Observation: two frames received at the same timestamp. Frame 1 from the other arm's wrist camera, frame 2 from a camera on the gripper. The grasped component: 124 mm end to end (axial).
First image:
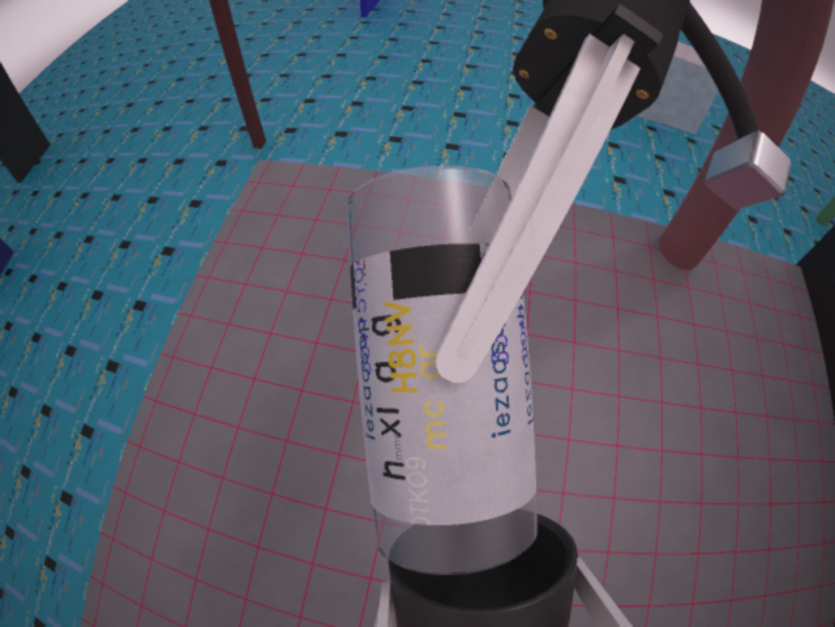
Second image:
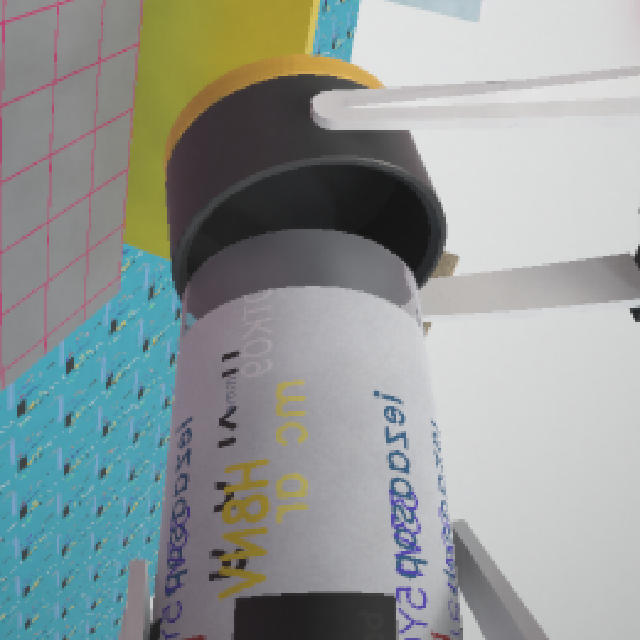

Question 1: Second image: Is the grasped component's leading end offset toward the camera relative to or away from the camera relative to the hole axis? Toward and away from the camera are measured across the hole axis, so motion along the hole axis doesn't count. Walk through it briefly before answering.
The second image: leading end at [300, 303], hole at [312, 263]
The first image: leading end at [456, 537], hole at [482, 550]
Let g be the gap along the axis, d the offset away from the second image's camera, and s the offset to the right in the second image
s ≈ -5.1 mm
In the second image it looks 9.1 mm out along the axis: 0.76 g + 0.65 d + 0.01 s = 9.1
In the first image it looks -9.5 mm across the axis (right is positive): -0.93 d + 0.38 s = -9.5
Solving: g = 5.1 mm, d = 8.1 mm
Final answer: Away

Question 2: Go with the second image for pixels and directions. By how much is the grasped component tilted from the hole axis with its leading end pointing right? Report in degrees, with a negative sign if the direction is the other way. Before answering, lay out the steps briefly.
Leading end at [300, 303]
50 mm back along its center line: [304, 483]
If it were straight, that would be at [336, 480]
The difference has a component of 31.5 px left
At about 4.78 px/mm, that's 31.5 / 4.78 = 6.6 mm
Its rear end leans asin(6.6 / 50) = 8° that way, so its leading end points right
Final answer: 8
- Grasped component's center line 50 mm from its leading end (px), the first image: [446, 405]
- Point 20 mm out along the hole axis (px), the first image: [481, 504]
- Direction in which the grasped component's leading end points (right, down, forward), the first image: [0.08, 0.99, -0.06]
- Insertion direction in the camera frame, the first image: [0.07, 1.00, 0.07]
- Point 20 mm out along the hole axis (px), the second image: [327, 327]
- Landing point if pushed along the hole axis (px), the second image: [297, 288]
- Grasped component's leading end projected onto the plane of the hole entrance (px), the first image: [457, 548]
